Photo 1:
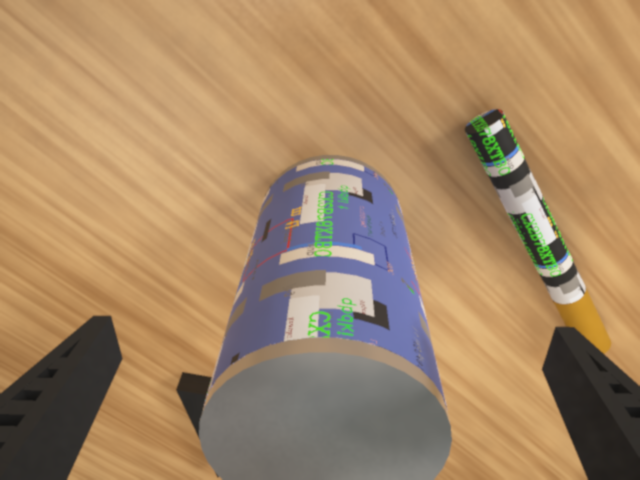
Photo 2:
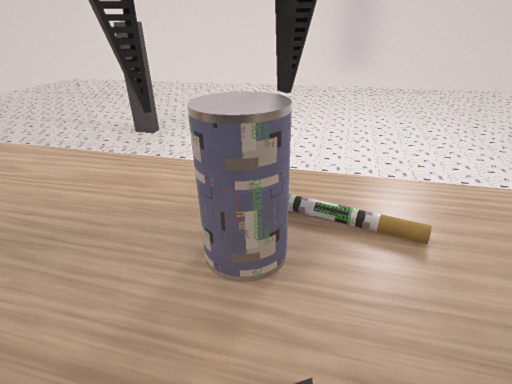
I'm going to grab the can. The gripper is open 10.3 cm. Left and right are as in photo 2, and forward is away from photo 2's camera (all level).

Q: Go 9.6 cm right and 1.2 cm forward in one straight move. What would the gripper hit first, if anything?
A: The can
